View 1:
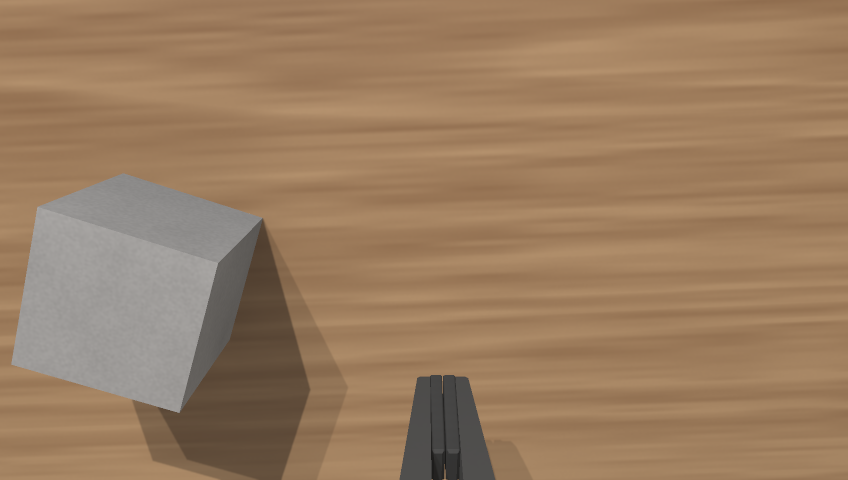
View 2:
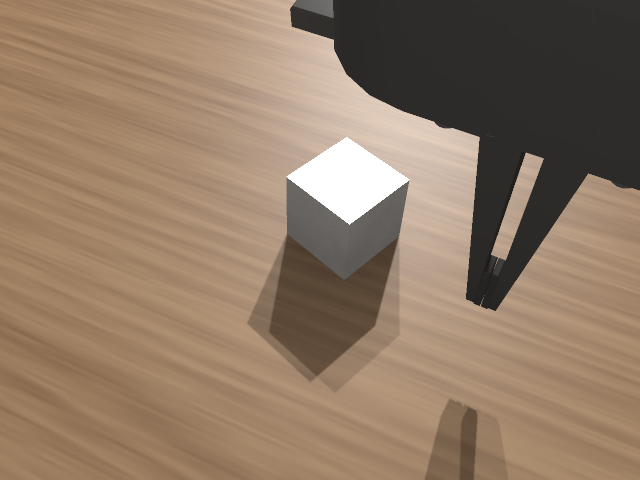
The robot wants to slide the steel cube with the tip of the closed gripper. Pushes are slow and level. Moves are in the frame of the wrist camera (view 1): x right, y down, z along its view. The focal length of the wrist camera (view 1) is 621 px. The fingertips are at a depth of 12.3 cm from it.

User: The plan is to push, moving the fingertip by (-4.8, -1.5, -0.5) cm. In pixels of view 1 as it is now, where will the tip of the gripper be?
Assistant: (191, 312)

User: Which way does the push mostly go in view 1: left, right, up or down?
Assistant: left

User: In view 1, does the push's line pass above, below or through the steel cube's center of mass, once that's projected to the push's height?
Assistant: Through it

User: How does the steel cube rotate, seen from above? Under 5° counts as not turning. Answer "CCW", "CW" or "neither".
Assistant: neither

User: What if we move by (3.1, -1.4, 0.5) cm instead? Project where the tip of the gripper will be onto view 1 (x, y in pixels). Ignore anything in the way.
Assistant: (593, 315)

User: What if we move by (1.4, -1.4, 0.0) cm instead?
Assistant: (512, 316)

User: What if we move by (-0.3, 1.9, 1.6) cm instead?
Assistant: (426, 456)

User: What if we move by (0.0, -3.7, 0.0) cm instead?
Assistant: (442, 199)

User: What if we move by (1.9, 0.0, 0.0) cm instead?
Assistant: (537, 387)
